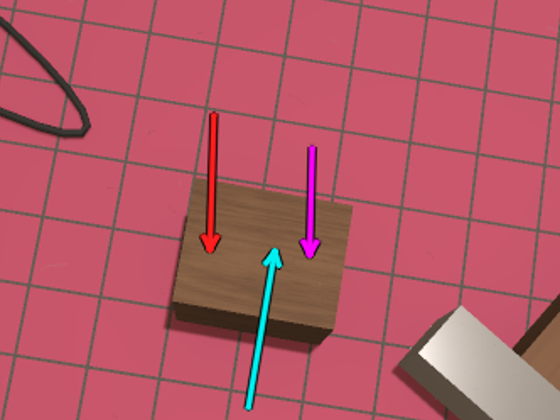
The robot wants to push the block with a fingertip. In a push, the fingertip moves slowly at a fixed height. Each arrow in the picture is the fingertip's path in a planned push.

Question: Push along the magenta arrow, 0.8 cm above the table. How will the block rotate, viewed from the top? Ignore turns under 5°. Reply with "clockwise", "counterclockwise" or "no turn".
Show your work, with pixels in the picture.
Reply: The push goes from (312, 148) to (309, 254).
In the picture, it goes mostly down.
The center of mass is at (260, 265). Projected to the push's height, it's at (259, 271).
The push's line passes right of the center of mass.
Pushing down, right of the center of mass, turns it clockwise.
Answer: clockwise
